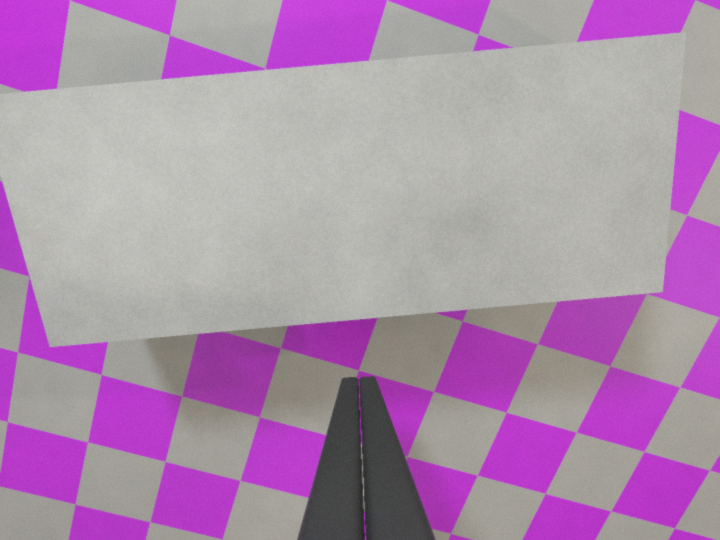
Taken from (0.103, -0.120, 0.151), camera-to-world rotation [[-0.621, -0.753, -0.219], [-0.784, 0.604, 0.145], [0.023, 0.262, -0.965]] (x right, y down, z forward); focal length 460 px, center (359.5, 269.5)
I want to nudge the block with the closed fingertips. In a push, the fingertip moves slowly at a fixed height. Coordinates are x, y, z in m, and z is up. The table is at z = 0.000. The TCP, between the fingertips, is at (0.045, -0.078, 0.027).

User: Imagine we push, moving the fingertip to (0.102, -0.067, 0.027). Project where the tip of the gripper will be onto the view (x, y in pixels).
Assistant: (198, 270)

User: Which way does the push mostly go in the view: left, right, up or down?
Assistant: left

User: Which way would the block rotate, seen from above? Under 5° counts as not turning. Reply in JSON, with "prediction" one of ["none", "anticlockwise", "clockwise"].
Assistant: {"prediction": "clockwise"}
